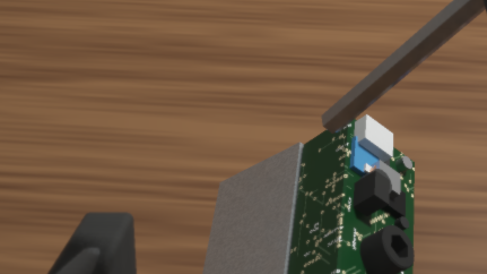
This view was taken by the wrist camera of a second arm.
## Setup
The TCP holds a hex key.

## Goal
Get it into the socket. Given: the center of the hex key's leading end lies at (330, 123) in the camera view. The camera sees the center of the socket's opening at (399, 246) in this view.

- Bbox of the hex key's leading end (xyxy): [320, 113, 339, 134]
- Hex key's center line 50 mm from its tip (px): (470, 4)
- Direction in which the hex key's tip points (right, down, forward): [-0.56, 0.50, 0.66]
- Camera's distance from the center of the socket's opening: 24.5 cm
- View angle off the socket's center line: 56°
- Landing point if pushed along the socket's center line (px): (305, 140)
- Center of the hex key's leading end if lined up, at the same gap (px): (425, 232)
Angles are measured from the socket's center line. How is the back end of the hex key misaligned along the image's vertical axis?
Tilted up
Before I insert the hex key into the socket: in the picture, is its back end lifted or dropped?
Lifted
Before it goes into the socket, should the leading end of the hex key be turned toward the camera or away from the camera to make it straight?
toward
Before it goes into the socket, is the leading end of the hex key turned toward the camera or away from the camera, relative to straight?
away
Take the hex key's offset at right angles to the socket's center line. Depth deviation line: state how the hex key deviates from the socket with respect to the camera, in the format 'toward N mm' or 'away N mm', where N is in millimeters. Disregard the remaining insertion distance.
toward 12 mm
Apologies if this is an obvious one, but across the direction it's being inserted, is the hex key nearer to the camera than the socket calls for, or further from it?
nearer
